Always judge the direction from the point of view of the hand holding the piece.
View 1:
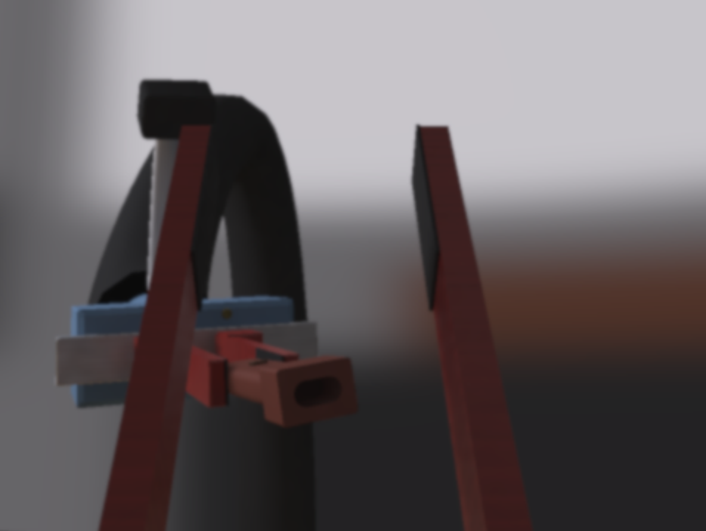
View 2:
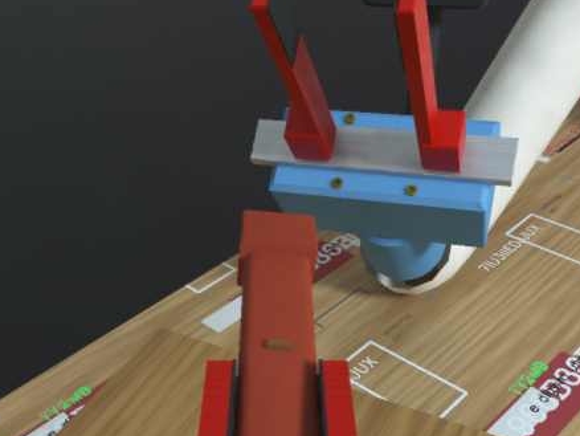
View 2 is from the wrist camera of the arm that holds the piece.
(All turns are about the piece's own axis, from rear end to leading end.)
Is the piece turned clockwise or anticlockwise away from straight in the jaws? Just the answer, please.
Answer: Clockwise
